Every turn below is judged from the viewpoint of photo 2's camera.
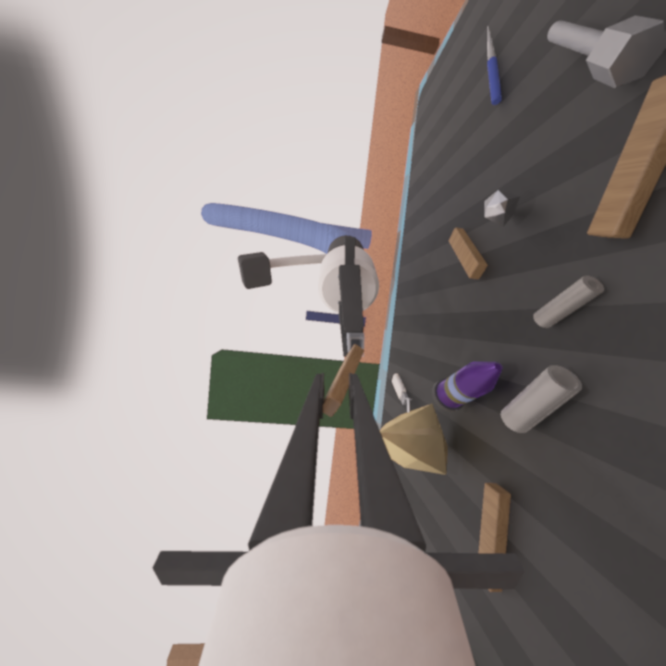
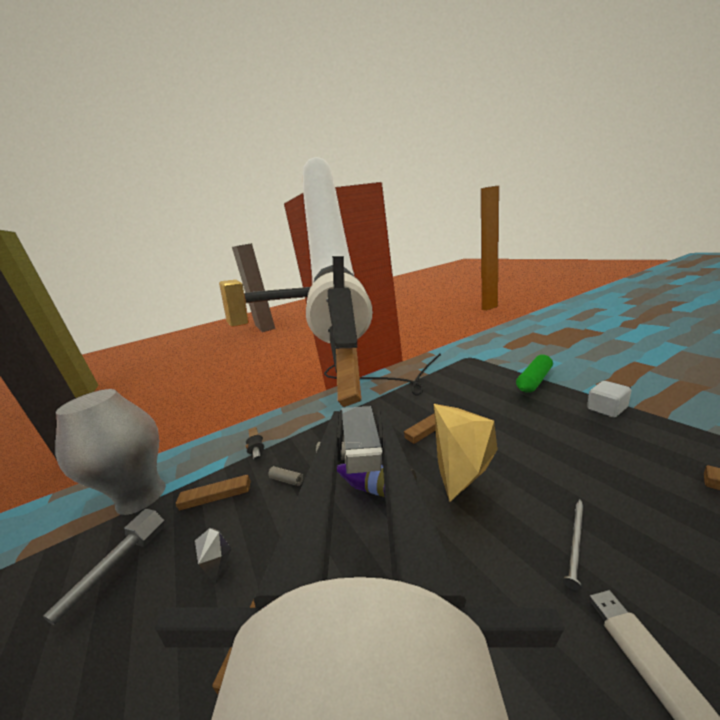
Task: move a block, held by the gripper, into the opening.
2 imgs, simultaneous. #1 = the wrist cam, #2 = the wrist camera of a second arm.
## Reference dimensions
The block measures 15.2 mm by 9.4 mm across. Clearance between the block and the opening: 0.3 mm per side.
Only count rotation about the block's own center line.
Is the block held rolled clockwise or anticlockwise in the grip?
anticlockwise
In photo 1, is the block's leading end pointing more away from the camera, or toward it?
away
